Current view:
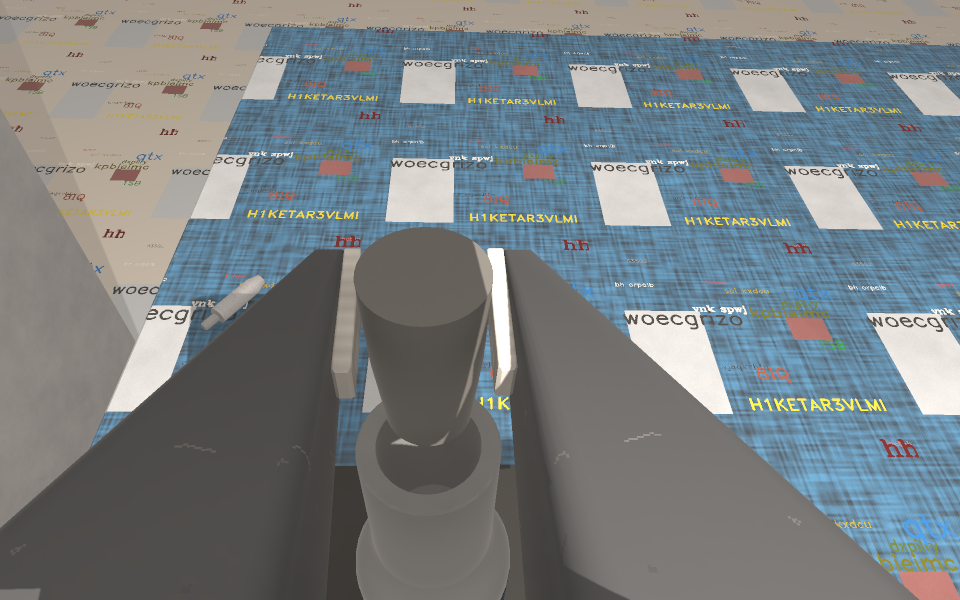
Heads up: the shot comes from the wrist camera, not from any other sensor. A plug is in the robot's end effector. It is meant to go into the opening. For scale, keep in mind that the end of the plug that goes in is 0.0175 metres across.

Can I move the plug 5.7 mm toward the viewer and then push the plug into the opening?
Yes. It's already straight, so go ahead.
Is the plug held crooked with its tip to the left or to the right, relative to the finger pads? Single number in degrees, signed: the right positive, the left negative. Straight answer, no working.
1
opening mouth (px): [428, 444]
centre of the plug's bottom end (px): [429, 407]
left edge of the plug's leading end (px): [386, 410]
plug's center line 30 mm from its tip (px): [424, 288]
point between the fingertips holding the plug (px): [424, 262]
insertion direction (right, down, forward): [-0.04, 0.67, 0.74]
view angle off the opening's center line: 29 degrees
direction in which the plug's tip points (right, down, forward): [-0.04, 0.67, 0.74]
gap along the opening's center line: 2.3 mm
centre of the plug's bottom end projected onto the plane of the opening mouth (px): [429, 415]
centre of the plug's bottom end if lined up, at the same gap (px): [428, 437]
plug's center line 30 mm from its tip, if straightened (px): [424, 288]
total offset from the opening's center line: 5.7 mm
